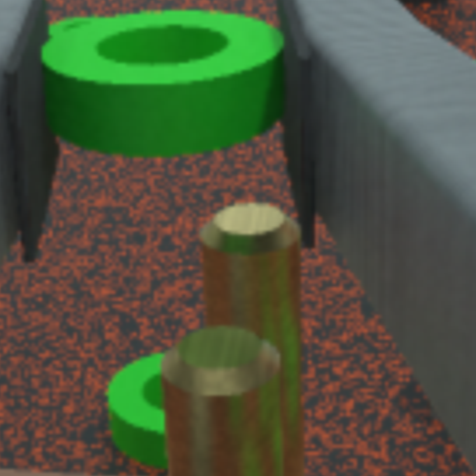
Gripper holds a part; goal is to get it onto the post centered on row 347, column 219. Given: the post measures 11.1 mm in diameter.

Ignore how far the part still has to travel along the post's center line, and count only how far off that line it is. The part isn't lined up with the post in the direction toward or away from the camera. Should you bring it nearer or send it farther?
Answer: Nearer
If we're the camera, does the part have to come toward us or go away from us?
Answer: toward us
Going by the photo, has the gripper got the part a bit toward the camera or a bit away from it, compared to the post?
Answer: A bit away from the camera, 21.9 mm.
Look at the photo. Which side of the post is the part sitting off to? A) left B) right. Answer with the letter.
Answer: A
